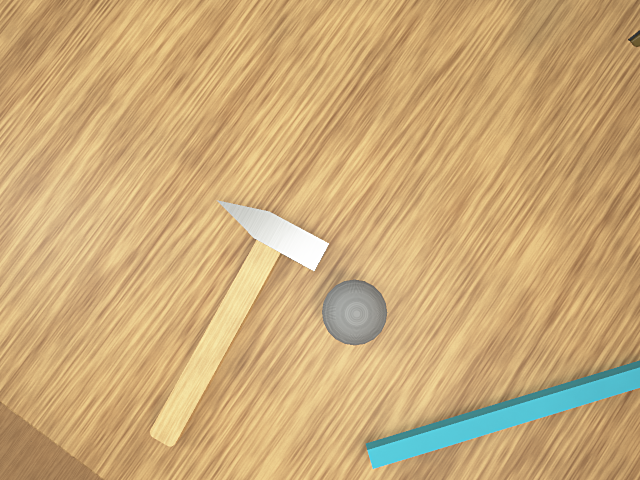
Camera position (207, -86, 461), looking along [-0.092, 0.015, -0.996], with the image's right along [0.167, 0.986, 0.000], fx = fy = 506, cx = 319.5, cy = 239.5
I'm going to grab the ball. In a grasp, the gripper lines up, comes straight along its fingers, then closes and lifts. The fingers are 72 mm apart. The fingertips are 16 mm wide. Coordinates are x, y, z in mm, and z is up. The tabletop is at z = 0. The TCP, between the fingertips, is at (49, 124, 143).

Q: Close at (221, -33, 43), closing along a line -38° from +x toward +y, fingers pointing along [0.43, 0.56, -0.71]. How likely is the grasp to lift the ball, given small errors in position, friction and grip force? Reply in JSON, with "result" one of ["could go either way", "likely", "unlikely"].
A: {"result": "unlikely"}
